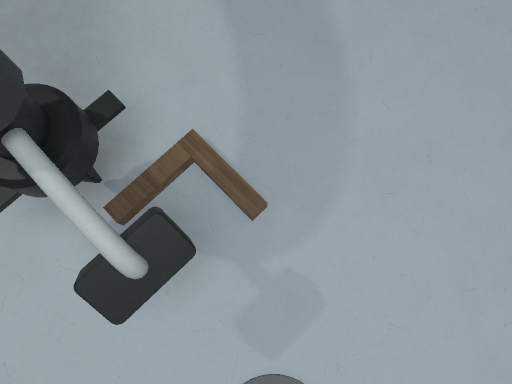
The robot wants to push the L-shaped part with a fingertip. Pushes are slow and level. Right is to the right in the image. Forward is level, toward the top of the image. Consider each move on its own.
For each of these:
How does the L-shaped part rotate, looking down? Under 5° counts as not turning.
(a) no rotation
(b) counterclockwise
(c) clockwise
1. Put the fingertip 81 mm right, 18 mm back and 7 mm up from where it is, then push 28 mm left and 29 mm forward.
c
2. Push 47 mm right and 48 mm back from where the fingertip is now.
b
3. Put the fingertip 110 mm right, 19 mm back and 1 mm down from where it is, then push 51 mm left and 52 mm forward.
a
